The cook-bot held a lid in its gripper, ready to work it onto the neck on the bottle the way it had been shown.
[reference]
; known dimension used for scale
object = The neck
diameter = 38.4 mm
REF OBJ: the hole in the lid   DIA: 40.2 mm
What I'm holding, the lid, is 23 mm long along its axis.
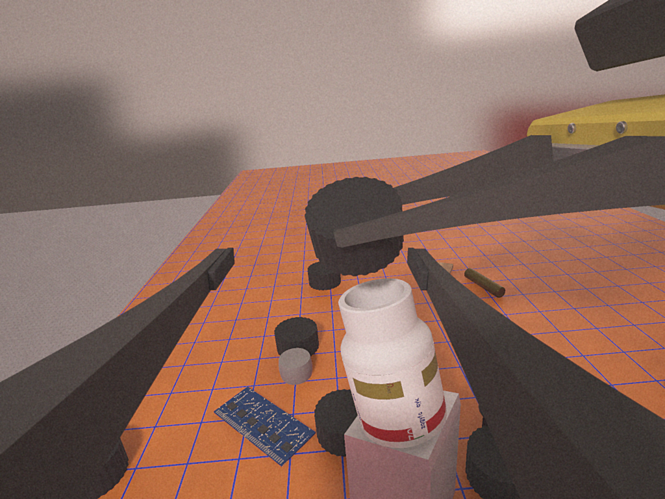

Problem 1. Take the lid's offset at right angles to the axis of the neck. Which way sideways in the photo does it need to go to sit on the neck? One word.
right
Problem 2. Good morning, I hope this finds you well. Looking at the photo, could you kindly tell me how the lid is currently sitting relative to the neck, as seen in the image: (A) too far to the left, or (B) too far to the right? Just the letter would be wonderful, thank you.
A
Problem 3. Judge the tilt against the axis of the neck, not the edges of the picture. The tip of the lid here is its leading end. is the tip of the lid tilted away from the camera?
yes
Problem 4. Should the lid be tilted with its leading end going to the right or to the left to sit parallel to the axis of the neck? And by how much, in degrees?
3° right
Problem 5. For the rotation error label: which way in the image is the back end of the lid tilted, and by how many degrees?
Right, 3°
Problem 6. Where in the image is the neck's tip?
[374, 293]
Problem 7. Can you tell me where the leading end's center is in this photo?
[358, 241]
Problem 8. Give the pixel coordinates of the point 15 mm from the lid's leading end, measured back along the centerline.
[354, 219]
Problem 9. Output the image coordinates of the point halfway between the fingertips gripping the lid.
[333, 224]
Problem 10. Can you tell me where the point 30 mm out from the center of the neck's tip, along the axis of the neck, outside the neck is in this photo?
[361, 239]
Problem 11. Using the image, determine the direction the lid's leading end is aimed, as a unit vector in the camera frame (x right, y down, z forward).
[0.16, 0.68, 0.71]
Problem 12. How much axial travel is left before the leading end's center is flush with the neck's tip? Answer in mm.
28.7 mm
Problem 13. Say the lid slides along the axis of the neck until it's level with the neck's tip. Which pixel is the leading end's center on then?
[370, 293]
